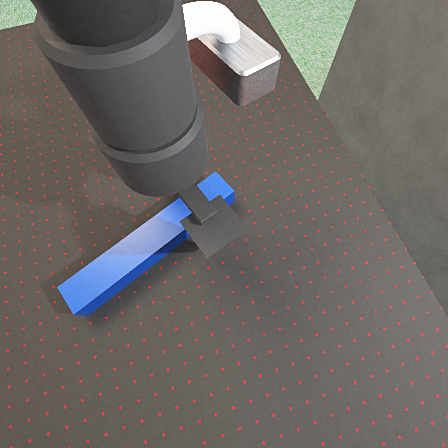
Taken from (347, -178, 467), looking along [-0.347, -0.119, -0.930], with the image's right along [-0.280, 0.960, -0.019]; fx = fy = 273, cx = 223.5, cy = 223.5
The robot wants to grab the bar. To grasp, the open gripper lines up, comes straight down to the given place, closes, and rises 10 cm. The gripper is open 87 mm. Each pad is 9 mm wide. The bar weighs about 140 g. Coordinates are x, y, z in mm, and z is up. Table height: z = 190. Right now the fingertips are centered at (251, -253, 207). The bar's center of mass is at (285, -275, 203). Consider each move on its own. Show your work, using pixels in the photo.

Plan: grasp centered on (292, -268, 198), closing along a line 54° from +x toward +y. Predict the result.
Open fingertips: (137, 218) and (183, 283)
Their height above the table: 8 mm
Way in: clear.
The fingers overlap it by 18 mm from their tips.
Width at the pads: 31 mm
Once gripped, the pads press on it head-on.
Weight: about 140 g
Center of mass: (154, 240), 2 mm horizontally from the middle of where it's gripped
The pads can hold that.
Answer: It's held firmly, and lifts cleanly.

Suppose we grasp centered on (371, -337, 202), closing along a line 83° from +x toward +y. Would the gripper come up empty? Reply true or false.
Open fingertips: (22, 288) and (98, 325)
Their height above the table: 12 mm
Way in: clear.
The fingers overlap it by 14 mm from their tips.
They only catch its edge, so the first finger pushes it aside.
Answer: true

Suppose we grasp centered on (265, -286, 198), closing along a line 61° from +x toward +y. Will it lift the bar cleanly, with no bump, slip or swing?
Open fingertips: (128, 195) and (179, 249)
Their height above the table: 8 mm
Way in: clear.
The fingers overlap it by 17 mm from their tips.
Width at the pads: 31 mm
Once gripped, the pads press on it head-on.
Weight: about 140 g
Center of mass: (154, 240), 12 mm horizontally from the middle of where it's gripped
The pads can hold that.
Answer: Yes.
